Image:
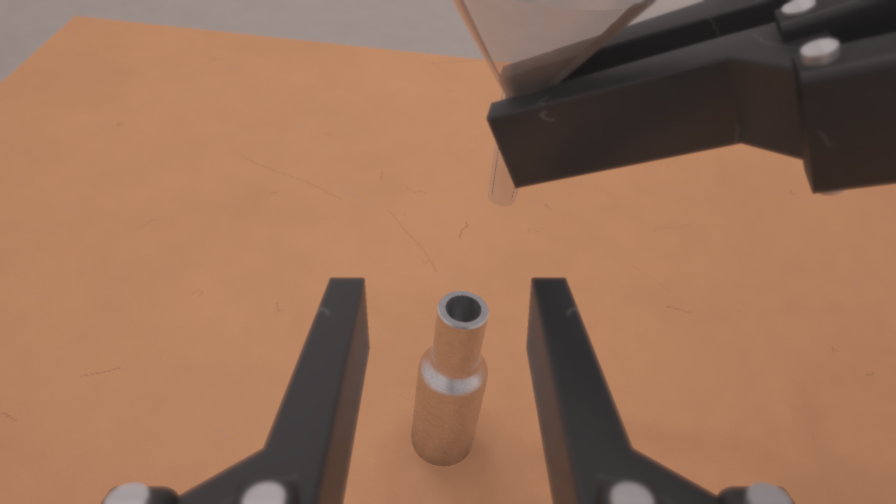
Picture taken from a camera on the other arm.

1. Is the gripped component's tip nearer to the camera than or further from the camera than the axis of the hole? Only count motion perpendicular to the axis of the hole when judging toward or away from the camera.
Further
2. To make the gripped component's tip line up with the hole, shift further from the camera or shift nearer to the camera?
Nearer
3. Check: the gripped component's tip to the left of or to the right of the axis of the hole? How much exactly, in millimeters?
4.3 mm right
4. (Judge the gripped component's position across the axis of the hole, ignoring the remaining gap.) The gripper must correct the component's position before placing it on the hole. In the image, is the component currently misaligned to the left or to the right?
To the right
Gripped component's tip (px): x=501, y=197
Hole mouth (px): x=463, y=308
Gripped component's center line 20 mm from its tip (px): x=516, y=119
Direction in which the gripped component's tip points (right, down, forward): [-0.10, 0.73, 0.67]
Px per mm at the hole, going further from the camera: 2.9
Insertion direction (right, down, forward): [-0.10, 0.73, 0.68]
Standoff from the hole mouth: 36.1 mm
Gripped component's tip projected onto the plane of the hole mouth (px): x=480, y=306
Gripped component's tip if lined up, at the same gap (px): x=481, y=198
